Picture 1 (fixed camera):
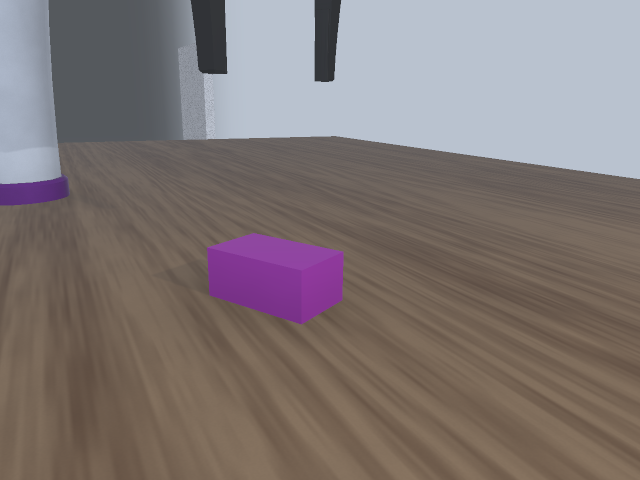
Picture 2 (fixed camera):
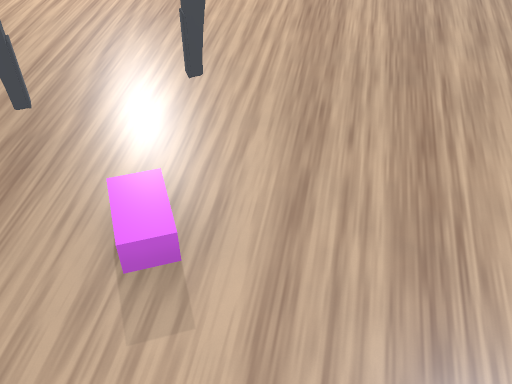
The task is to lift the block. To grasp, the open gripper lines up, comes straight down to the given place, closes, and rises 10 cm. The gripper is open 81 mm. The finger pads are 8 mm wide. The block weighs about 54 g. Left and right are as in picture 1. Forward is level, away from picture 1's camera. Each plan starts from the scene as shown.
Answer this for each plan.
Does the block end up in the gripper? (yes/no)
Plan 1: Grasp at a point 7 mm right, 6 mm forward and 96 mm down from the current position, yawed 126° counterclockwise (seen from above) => no
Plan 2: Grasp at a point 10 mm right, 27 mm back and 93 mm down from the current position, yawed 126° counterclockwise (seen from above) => no
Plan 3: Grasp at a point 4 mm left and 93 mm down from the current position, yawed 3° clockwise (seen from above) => yes
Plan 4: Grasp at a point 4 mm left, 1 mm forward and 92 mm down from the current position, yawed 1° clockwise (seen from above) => yes
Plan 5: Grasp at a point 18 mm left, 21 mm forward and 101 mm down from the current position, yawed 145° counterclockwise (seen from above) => no
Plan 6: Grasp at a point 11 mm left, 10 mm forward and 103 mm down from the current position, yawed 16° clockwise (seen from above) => yes
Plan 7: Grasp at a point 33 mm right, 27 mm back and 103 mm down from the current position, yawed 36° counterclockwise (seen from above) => no
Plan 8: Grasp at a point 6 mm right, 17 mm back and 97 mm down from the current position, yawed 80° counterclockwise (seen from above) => no
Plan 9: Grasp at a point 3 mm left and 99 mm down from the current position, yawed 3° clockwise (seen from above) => yes
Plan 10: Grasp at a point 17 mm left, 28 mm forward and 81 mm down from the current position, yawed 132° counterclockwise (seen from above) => no
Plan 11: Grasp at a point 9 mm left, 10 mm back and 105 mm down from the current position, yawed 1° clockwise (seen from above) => yes
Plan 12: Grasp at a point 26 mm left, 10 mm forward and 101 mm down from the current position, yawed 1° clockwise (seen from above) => yes
